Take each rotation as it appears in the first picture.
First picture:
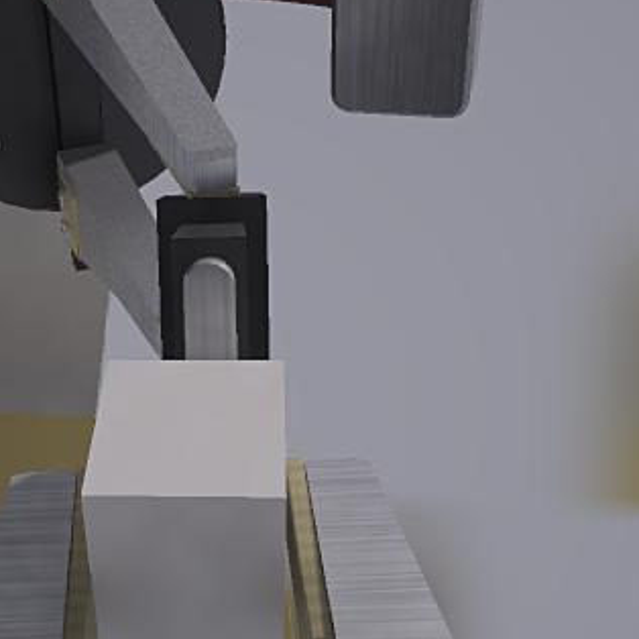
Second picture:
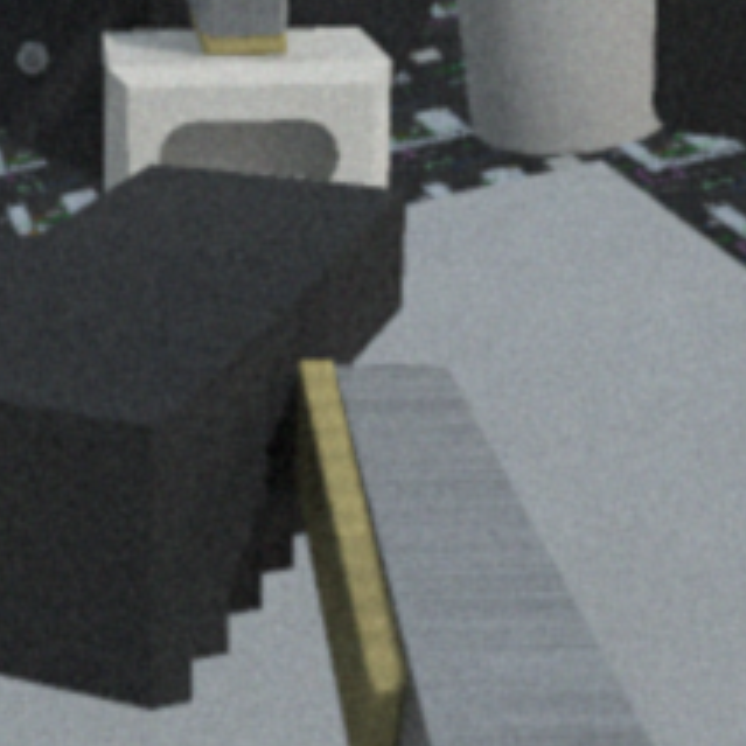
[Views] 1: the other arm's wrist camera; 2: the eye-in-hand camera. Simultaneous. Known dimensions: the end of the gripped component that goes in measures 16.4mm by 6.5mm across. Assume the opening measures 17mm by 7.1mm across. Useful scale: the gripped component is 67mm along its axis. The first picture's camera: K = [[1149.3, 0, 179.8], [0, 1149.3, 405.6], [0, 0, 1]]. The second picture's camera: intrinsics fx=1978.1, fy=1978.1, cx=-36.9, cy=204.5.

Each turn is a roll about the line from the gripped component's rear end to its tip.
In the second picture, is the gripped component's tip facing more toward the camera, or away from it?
Away
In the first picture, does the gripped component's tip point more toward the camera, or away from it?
Toward
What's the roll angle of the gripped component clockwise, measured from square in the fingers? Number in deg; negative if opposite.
-0.5
